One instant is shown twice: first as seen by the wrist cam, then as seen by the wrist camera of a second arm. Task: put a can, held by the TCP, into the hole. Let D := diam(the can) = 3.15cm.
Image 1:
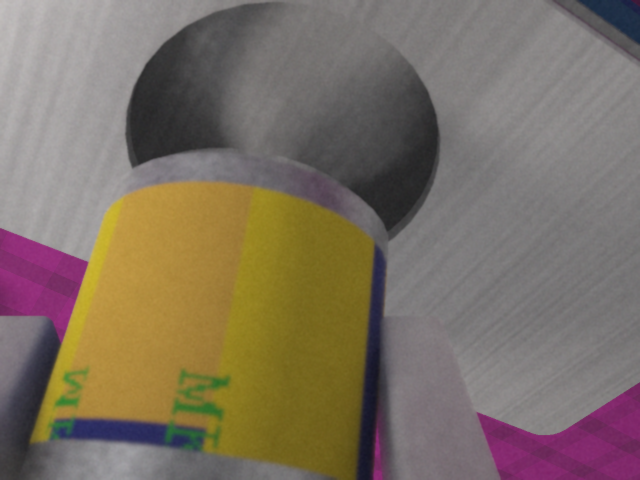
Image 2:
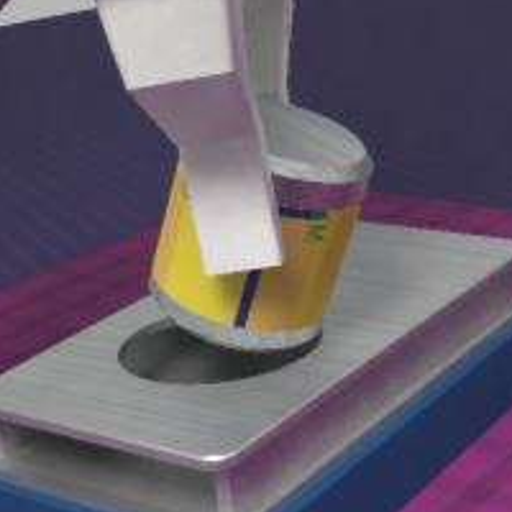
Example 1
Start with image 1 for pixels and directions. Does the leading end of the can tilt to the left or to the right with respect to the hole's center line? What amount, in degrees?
2° right
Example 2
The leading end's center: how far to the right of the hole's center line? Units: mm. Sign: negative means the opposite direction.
-2.4
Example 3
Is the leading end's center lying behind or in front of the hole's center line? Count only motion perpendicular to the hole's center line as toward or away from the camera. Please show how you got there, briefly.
Image 1: leading end at (253, 220), hole at (283, 159)
Image 2: leading end at (233, 309), hole at (219, 341)
Let g be the gap along the axis, d the offset away from image 1's camera, and s the offset to the right in image 1
s ≈ -2.4 mm
In image 1 it looks 7.4 mm out along the axis: 0.55 g + 0.84 d + 0.03 s = 7.4
In image 2 it looks 5.3 mm out along the axis: 0.93 g - 0.13 d + 0.35 s = 5.3
Solving: g = 7.2 mm, d = 4.2 mm
Final answer: Behind
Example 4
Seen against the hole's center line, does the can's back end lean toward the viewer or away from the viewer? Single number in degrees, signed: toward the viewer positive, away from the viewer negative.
-22
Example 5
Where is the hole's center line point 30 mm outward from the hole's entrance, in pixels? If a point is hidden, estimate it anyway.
(259, 357)
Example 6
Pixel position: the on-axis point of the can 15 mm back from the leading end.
(230, 343)
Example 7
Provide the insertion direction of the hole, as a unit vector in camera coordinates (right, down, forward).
[0.02, -0.65, 0.76]
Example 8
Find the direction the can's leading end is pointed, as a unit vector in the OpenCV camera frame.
[0.11, -0.88, 0.47]
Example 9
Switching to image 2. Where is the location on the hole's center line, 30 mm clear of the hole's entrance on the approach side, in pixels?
(200, 182)
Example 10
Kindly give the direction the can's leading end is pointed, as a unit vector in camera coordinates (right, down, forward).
[-0.30, 0.78, 0.55]
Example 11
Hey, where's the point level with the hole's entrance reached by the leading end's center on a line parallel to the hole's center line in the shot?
(237, 346)
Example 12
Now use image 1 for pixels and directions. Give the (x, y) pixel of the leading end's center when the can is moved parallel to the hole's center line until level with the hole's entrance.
(259, 184)
